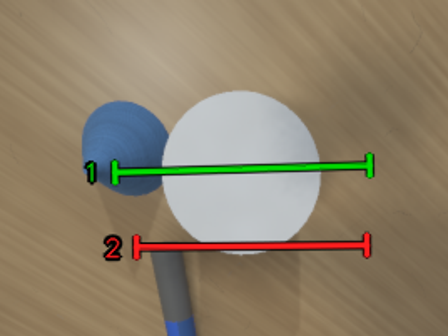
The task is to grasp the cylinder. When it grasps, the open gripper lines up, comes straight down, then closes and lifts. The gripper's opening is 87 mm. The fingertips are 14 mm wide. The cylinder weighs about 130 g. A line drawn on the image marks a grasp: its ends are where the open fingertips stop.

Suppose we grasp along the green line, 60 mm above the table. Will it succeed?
Yes.
